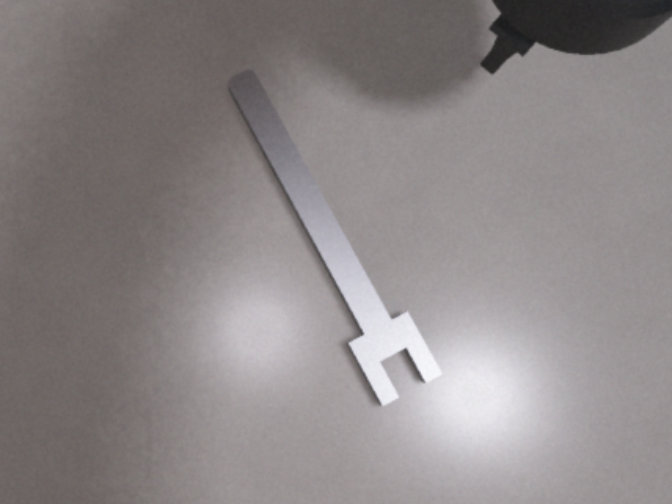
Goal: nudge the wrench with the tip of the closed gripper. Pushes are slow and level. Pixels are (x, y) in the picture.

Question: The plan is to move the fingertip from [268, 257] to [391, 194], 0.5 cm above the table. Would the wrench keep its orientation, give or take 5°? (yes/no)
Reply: no
